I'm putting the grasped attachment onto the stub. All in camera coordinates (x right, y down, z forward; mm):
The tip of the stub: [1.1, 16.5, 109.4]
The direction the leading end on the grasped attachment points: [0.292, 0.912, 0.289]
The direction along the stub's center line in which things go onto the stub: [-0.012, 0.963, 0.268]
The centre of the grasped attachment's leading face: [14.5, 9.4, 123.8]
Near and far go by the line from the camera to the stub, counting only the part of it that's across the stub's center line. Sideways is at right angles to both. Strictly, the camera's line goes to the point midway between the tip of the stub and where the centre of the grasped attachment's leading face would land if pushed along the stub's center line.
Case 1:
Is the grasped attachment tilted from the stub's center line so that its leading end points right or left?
Right

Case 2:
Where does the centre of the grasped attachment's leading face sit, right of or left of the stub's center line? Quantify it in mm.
Right, 12.0 mm

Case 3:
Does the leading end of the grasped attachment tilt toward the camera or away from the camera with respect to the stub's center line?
Away

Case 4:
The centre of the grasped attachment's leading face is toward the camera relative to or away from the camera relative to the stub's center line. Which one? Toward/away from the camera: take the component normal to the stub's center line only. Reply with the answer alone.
Away
